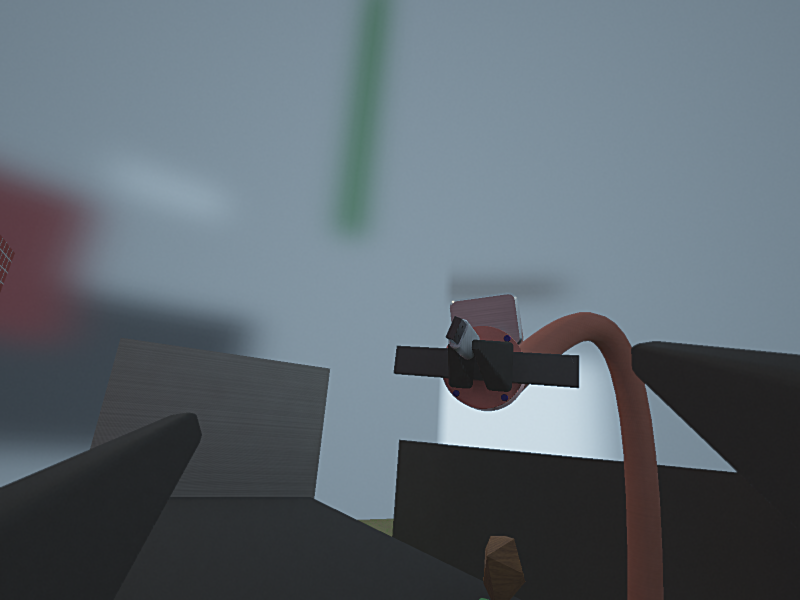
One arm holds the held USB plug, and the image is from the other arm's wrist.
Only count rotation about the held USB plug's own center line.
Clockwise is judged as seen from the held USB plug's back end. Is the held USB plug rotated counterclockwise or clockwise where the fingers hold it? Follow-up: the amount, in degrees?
19 degrees counterclockwise
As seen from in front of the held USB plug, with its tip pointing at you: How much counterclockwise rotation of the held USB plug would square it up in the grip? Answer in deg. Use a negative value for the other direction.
19
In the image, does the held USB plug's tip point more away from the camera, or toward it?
Toward
